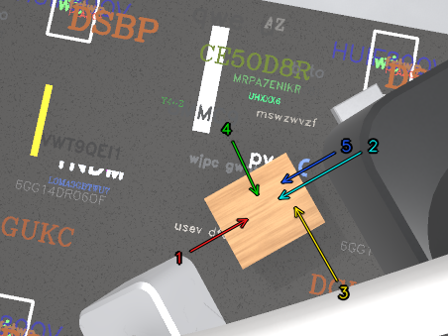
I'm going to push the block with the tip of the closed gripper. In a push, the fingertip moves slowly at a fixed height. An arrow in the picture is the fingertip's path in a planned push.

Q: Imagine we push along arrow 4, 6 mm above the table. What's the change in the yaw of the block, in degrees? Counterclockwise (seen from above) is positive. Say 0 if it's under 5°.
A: 0
